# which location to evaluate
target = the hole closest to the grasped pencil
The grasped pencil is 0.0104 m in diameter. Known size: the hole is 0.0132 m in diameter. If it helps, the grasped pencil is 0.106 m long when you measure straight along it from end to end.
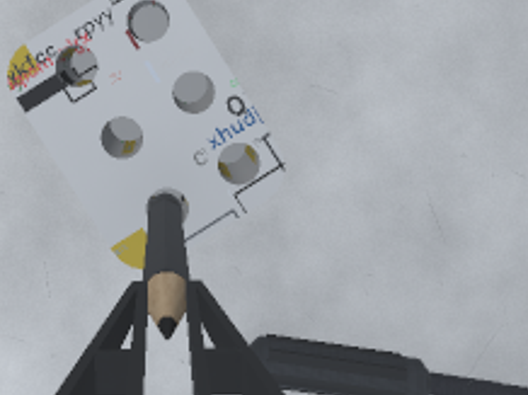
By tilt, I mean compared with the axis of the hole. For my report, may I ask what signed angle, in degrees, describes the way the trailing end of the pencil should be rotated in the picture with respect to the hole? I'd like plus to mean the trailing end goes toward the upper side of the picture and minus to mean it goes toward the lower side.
-2.9°

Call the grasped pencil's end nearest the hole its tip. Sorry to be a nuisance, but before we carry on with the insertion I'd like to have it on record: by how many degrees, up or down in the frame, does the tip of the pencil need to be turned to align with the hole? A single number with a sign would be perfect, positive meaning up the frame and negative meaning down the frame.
+2.9°

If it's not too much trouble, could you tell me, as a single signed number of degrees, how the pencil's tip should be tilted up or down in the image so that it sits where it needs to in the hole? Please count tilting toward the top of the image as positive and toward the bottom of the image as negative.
+2.9°
